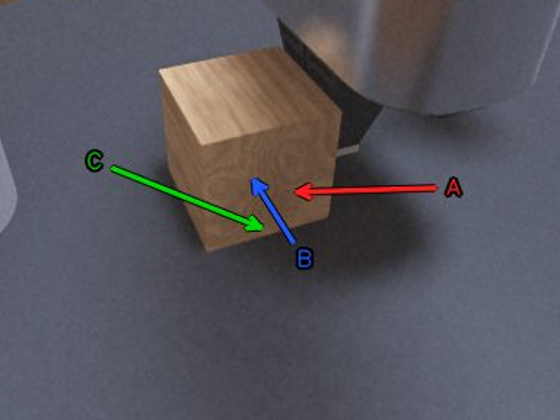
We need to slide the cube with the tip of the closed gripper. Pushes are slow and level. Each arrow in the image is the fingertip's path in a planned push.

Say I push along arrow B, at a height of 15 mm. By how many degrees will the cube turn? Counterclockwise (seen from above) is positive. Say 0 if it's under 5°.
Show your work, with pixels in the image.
The push goes from [292, 242] to [254, 181].
In the image, it goes mostly up.
The center of mass is at [244, 144]. Projected to the push's height, it's at [244, 164].
The push's line passes through the center of mass.
Pushing up, through the center of mass, slides it with almost no turn.
Answer: 0
